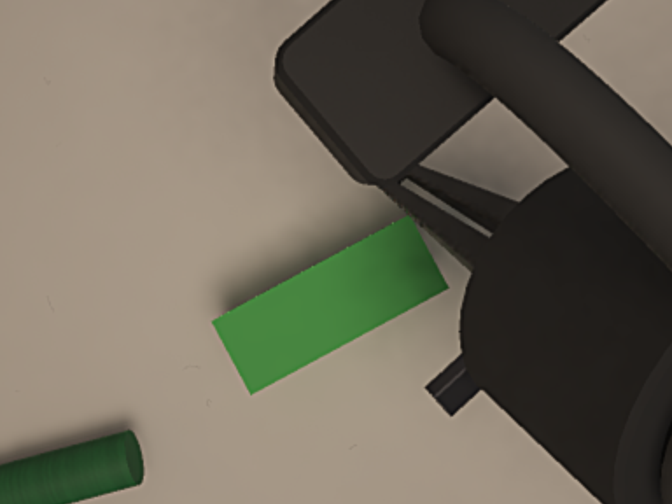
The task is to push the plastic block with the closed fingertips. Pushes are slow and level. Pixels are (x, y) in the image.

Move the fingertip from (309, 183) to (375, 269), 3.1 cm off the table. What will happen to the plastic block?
It slides, and turns clockwise by about 25° (seen from above).
